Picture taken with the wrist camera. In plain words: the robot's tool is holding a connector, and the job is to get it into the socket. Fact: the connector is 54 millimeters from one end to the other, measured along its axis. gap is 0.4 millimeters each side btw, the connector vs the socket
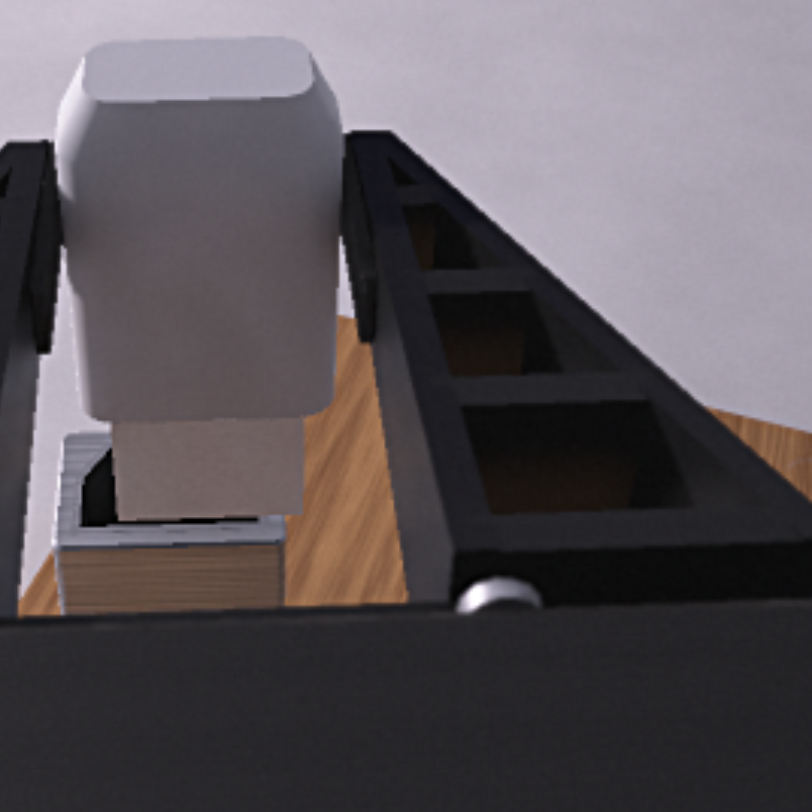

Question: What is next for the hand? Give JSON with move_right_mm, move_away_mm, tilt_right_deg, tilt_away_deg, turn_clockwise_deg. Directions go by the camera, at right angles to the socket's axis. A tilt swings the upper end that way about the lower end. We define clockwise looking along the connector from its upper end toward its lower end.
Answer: {"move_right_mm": -4.7, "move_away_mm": 7.8, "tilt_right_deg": 0, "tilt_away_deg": -2, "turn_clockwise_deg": 0}
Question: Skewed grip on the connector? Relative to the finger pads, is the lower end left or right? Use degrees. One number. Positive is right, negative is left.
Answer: 0
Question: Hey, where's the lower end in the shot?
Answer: (209, 479)
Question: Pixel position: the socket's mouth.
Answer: (169, 484)
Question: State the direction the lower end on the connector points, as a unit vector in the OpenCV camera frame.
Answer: [0.01, 0.84, 0.55]
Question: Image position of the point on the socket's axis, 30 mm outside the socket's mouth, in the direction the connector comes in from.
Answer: (160, 295)
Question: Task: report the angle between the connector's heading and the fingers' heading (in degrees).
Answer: 90°
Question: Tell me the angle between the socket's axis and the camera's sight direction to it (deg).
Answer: 43°
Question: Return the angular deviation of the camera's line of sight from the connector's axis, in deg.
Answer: 44°
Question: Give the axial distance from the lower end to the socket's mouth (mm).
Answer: 9 mm
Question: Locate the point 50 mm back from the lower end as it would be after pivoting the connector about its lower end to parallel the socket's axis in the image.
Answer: (199, 112)
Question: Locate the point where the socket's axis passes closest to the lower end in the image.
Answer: (167, 432)
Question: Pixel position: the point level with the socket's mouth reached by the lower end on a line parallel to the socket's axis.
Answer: (211, 532)
